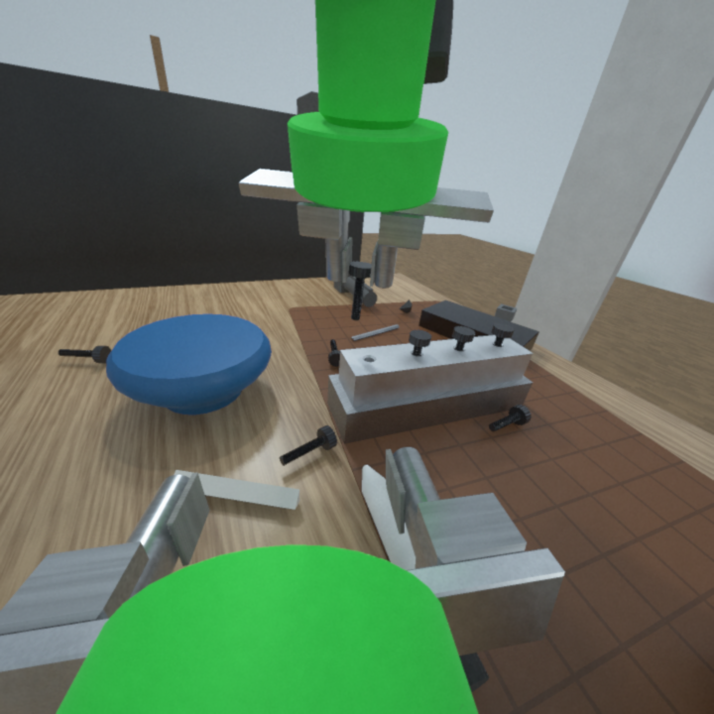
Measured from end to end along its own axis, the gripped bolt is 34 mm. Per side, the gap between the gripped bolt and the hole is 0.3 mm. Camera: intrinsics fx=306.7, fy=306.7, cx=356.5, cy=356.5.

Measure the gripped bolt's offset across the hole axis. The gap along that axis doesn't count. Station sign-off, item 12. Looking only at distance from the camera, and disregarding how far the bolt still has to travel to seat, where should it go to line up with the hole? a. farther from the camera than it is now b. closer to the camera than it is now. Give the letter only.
b
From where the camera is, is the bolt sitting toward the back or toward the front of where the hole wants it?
back
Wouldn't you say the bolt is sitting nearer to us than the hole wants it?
No
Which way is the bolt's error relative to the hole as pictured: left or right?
Left
